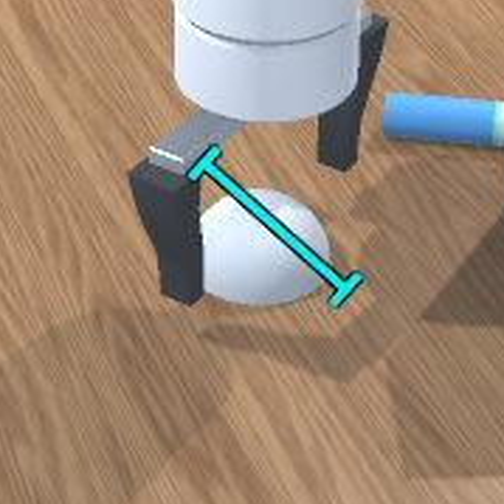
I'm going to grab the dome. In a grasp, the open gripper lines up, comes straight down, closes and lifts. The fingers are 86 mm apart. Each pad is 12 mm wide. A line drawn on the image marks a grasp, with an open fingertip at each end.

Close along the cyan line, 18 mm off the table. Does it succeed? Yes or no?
No
